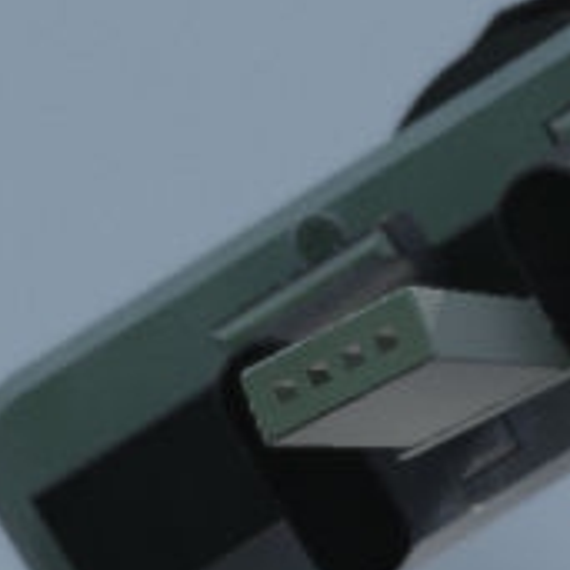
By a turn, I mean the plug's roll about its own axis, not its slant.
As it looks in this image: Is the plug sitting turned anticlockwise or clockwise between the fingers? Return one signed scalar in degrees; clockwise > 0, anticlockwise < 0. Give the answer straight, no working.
8
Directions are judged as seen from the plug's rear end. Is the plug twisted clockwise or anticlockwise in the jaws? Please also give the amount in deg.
8° anticlockwise
